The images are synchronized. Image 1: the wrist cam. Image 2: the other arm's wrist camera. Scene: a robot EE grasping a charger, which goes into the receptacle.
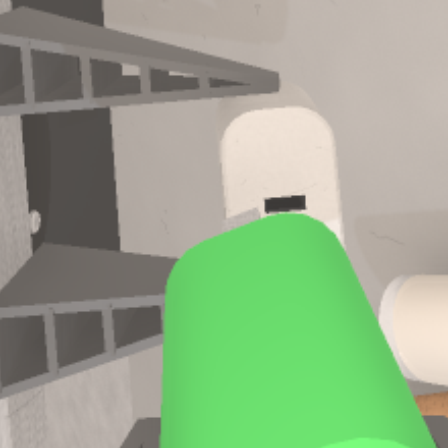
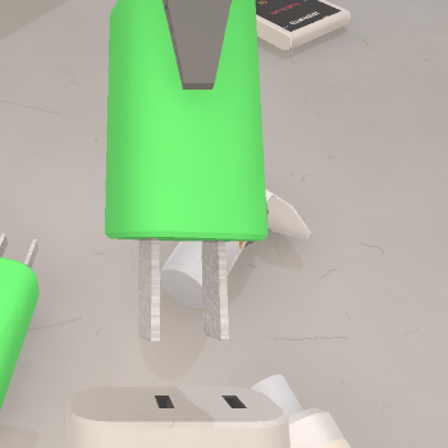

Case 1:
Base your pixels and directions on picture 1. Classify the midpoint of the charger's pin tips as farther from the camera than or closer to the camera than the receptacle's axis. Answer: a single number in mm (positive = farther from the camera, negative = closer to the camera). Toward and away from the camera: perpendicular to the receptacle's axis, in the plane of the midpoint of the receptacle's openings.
-4.8

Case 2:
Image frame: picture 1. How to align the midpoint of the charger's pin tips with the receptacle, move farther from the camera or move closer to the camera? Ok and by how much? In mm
4.8 mm farther
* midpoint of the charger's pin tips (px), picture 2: (182, 338)
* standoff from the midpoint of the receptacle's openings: 11.9 mm
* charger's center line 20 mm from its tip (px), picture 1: (268, 319)
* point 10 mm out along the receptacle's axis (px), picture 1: (296, 264)

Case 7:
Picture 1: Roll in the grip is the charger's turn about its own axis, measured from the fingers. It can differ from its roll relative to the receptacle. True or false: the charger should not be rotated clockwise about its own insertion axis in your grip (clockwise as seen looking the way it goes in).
False
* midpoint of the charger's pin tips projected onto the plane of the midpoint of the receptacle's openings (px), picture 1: (248, 222)
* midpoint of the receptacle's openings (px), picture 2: (198, 401)
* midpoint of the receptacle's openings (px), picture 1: (288, 238)

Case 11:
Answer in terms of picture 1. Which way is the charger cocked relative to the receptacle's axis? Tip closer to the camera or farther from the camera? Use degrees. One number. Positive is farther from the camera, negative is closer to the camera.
-1
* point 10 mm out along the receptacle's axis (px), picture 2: (196, 342)
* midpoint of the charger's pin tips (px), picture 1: (254, 252)
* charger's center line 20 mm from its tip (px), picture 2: (181, 221)
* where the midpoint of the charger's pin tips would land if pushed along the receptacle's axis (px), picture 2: (185, 414)

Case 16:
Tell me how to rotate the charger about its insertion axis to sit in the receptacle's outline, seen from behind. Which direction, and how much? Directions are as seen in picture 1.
Clockwise, 16 degrees

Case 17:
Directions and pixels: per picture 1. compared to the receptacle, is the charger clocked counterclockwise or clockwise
counterclockwise

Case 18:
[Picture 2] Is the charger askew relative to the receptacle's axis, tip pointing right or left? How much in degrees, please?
1 degree left

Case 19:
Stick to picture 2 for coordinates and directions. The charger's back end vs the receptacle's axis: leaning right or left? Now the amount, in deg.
1 degree right
